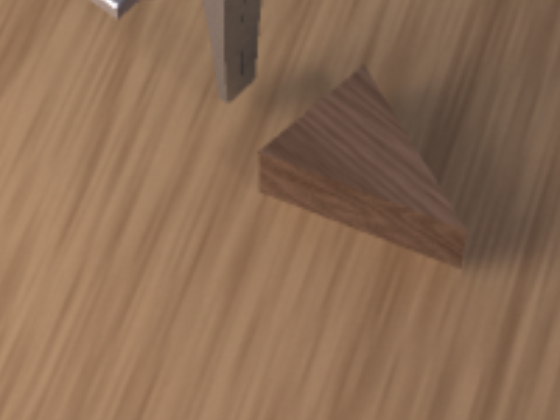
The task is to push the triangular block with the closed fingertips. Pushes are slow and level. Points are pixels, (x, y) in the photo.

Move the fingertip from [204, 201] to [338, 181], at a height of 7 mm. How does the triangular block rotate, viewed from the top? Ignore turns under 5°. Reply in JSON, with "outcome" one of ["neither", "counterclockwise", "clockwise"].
{"outcome": "clockwise"}
